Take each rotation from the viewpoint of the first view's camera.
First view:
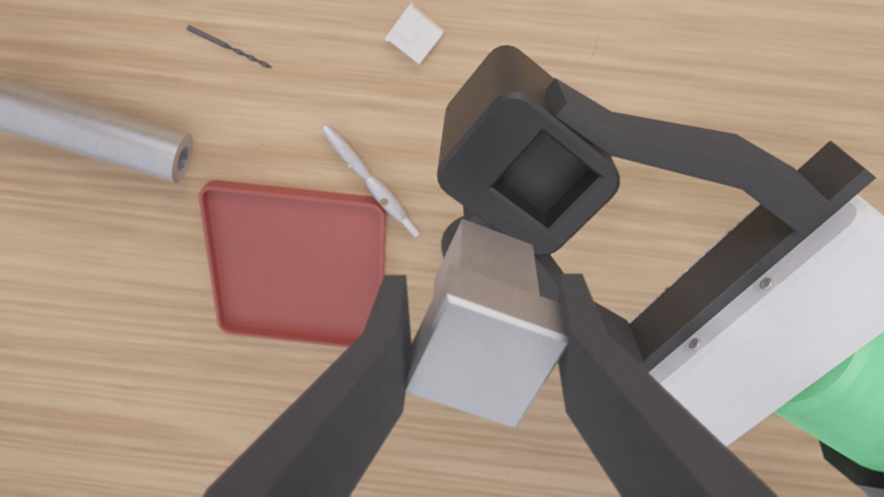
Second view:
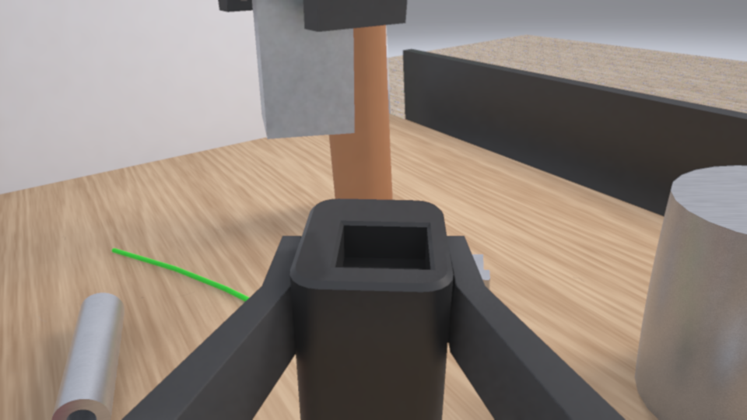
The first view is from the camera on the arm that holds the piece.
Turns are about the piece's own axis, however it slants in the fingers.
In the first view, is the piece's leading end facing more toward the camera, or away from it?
away

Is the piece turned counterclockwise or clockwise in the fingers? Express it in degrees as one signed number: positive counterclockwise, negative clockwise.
-24

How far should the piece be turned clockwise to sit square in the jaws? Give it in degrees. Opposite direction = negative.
-24
